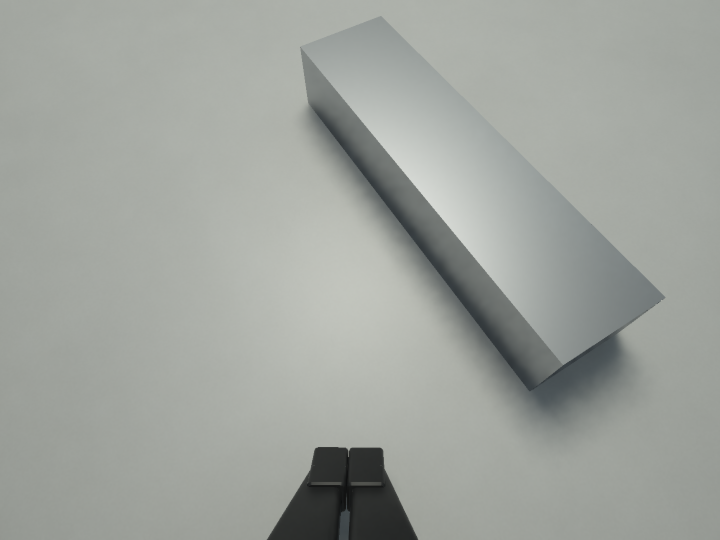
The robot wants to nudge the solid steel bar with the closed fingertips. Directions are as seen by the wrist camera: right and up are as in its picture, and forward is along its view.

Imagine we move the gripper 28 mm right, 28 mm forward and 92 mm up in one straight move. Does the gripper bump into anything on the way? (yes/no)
yes

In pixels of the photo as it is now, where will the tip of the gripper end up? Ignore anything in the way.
[436, 146]

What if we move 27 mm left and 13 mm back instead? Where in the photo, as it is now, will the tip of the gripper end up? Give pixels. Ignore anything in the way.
[235, 482]

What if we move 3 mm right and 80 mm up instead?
[358, 160]
